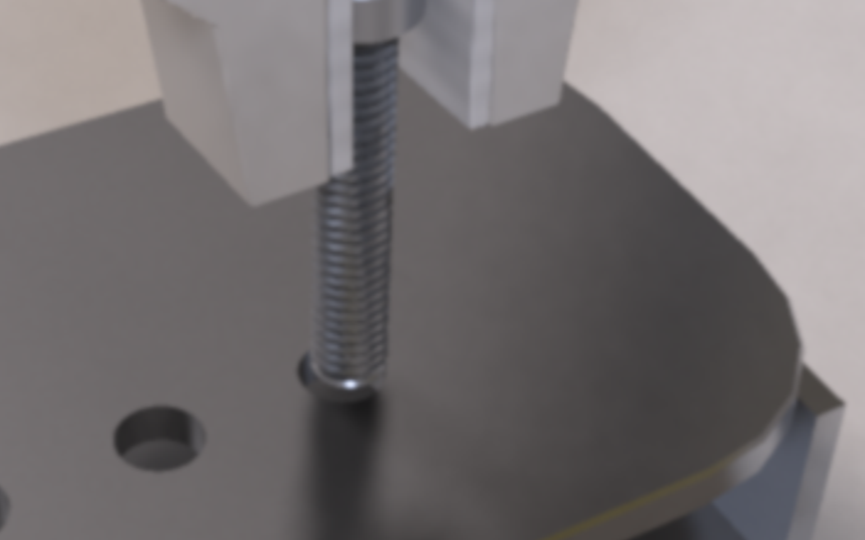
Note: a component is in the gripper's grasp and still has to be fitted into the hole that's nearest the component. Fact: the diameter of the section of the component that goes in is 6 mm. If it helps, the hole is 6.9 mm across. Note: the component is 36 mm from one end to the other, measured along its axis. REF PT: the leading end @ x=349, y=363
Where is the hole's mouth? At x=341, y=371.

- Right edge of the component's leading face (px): x=387, y=364
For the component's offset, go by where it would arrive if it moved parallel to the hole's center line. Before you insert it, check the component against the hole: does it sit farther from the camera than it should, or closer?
Closer
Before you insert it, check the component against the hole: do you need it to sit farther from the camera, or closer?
Farther
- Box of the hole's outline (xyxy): [297, 341, 385, 402]
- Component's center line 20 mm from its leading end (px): x=353, y=153
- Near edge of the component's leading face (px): x=347, y=389
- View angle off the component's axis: 48°
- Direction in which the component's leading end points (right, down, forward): [-0.05, 0.77, 0.63]
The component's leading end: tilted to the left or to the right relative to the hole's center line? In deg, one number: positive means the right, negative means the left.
1
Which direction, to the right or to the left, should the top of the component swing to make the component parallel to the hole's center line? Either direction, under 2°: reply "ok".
ok
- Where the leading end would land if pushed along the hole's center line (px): x=348, y=379
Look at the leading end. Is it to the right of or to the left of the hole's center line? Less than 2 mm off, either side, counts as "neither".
neither
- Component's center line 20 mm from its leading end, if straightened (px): x=358, y=157
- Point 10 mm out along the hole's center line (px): x=345, y=273
